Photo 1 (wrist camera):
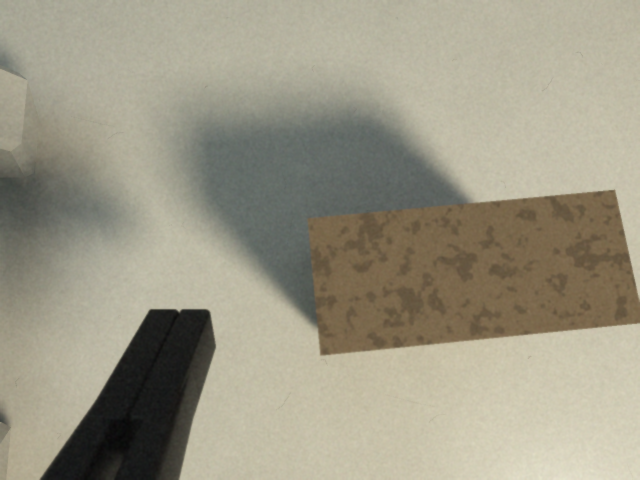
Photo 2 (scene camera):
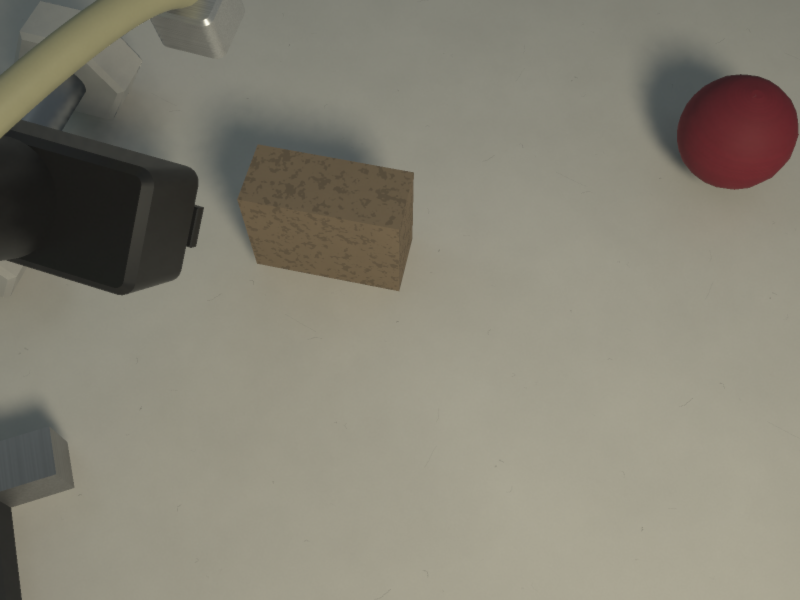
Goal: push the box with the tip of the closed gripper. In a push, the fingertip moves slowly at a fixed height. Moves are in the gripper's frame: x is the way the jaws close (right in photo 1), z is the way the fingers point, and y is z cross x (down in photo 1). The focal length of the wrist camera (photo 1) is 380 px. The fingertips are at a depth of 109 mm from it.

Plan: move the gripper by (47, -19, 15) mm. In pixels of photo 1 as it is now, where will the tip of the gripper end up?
(346, 247)

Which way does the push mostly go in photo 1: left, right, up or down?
right

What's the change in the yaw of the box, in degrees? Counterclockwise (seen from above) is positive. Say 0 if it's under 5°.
-6

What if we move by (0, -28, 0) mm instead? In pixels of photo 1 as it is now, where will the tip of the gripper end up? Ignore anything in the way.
(165, 244)

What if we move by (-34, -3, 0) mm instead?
(61, 318)

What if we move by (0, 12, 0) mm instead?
(190, 358)

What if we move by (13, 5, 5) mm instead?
(234, 331)

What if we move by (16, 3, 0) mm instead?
(240, 335)

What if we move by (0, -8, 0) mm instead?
(178, 306)
